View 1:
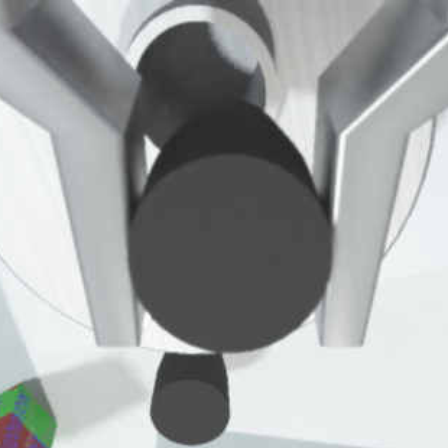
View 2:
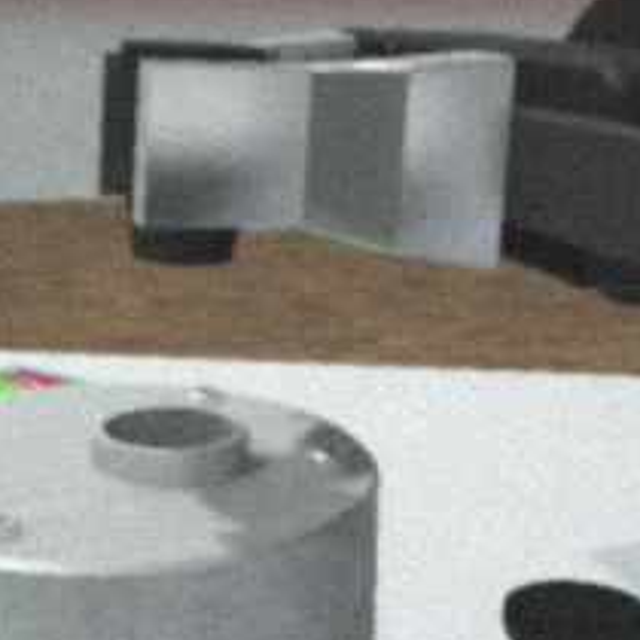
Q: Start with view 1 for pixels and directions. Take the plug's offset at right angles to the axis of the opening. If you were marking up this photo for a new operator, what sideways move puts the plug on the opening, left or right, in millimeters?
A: Left, 4 mm

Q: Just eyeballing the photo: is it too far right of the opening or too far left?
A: It's too far right.

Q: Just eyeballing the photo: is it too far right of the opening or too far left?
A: It's too far right.

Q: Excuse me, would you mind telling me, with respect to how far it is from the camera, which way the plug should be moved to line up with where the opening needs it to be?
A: Farther from the camera

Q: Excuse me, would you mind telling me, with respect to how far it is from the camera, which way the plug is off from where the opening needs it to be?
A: Too near the camera

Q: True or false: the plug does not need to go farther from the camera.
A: False

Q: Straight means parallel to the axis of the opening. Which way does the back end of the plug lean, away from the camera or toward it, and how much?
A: Toward the camera, 3 degrees.

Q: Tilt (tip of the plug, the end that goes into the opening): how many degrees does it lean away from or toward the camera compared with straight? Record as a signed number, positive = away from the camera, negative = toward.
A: 3°
